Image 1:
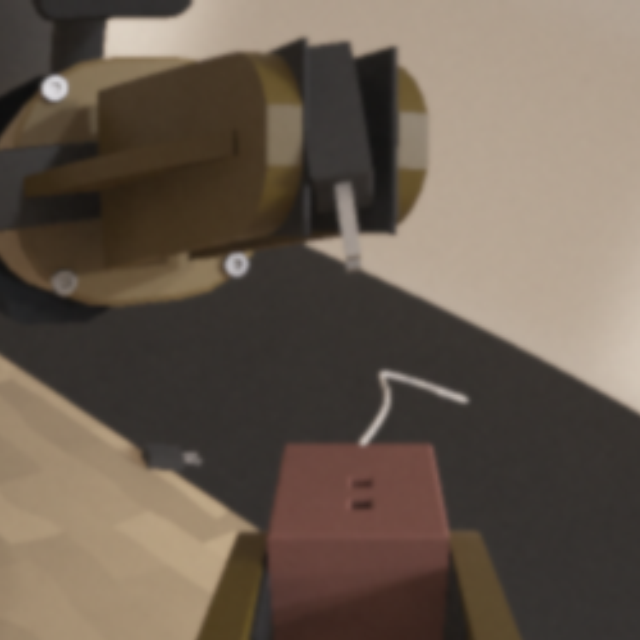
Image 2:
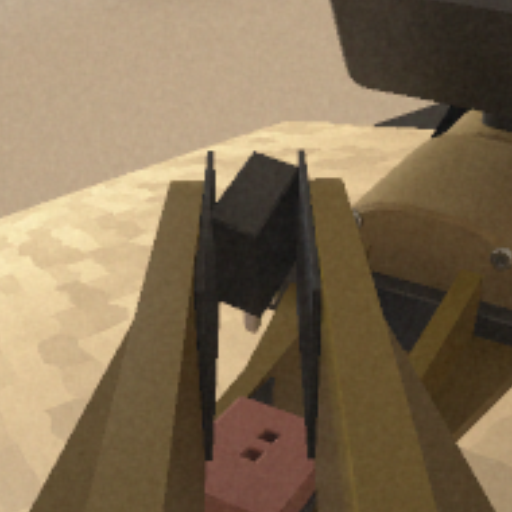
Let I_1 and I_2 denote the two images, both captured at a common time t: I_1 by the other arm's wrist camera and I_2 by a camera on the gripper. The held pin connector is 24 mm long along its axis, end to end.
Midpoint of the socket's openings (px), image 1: (360, 492)
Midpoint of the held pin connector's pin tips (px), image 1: (354, 263)
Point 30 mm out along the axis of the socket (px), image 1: (361, 219)
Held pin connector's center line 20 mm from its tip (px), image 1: (328, 94)
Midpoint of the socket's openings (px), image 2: (261, 444)
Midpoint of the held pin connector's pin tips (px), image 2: (262, 312)
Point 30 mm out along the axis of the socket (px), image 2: (272, 264)
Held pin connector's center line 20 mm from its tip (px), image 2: (255, 212)
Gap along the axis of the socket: 24.8 mm
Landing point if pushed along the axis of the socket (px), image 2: (253, 459)
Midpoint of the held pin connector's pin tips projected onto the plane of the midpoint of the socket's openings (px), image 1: (354, 477)
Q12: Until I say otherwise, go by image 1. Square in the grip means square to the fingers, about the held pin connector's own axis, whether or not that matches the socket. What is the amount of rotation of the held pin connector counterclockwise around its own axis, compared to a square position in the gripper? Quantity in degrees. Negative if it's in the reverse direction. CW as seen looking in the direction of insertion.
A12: -28.4
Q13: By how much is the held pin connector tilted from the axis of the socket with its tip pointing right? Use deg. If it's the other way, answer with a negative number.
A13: 8.0
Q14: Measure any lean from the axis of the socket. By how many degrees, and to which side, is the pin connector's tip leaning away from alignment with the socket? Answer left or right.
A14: 8.0 degrees, right
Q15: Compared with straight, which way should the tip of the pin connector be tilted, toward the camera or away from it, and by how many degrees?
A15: Away from the camera, 25.4°
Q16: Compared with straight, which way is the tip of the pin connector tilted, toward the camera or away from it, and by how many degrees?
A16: Toward the camera, 25.4°
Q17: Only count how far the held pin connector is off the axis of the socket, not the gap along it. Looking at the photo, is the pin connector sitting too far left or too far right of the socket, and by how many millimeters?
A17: Too far left, 0.7 mm
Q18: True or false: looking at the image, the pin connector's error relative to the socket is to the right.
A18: False
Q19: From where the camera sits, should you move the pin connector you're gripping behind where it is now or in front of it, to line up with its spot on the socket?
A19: In front
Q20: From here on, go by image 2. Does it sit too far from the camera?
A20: No.
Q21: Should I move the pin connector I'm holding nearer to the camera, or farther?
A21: I should move it farther.
